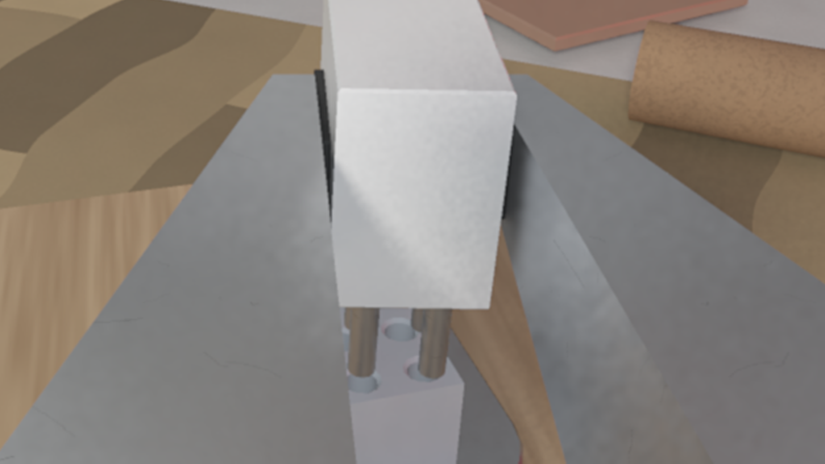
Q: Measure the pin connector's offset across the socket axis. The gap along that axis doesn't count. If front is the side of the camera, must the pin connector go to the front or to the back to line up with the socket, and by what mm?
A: To the back, 6 mm.
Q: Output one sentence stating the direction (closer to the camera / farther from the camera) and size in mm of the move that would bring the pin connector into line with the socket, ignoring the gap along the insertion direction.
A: Move it 6 mm farther from the camera.
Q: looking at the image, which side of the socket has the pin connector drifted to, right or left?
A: right
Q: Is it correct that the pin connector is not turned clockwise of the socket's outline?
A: No
